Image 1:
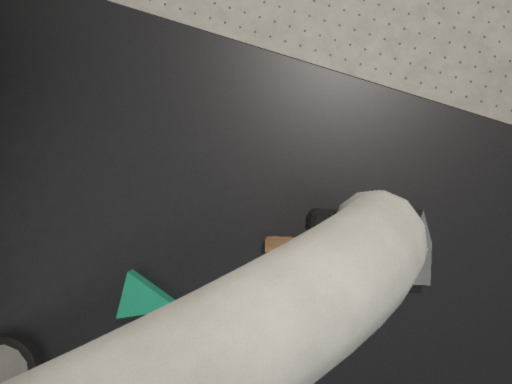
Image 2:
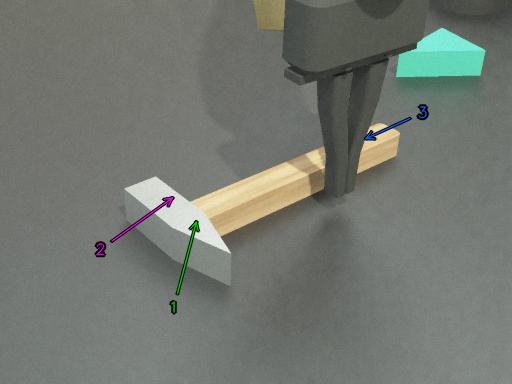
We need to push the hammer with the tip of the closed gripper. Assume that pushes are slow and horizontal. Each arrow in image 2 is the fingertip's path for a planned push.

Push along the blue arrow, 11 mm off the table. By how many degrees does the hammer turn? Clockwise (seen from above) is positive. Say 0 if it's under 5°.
0

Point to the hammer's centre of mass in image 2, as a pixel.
[190, 218]
